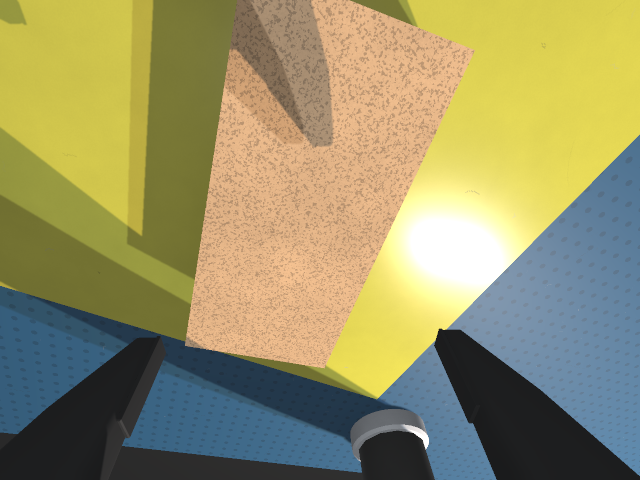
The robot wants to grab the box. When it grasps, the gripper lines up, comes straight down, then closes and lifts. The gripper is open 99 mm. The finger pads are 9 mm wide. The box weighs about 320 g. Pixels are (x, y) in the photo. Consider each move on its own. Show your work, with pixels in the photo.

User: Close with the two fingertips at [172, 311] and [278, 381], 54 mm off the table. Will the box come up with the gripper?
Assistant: Way in: clear.
The fingers overlap it by 8 mm from their tips.
They meet a corner or a slope.
That's too steep for friction to hold.
Answer: No

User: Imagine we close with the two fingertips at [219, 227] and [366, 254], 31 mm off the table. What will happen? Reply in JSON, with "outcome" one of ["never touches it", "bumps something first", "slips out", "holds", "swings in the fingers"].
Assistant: Way in: a finger hits the box at [207, 247].
Answer: {"outcome": "bumps something first"}
